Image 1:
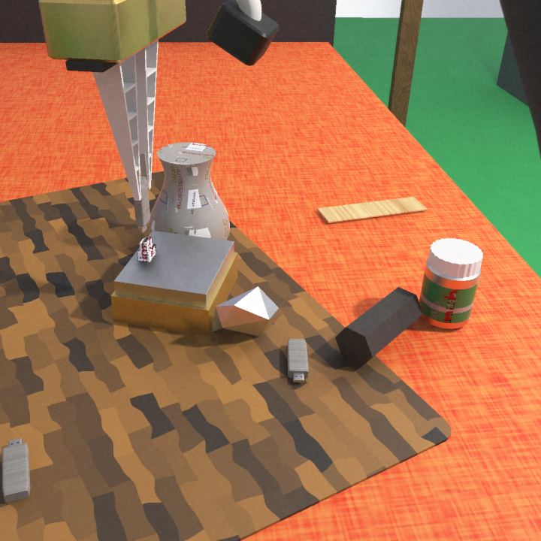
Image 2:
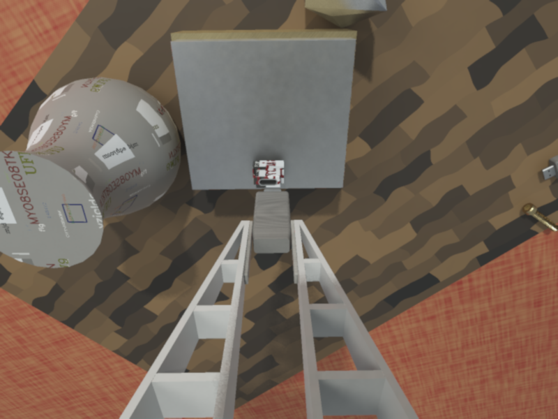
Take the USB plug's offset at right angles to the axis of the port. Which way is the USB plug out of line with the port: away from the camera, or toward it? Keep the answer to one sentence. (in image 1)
It is out of line toward the camera.
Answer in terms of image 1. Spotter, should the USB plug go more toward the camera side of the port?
No
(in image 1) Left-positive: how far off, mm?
0.8 mm
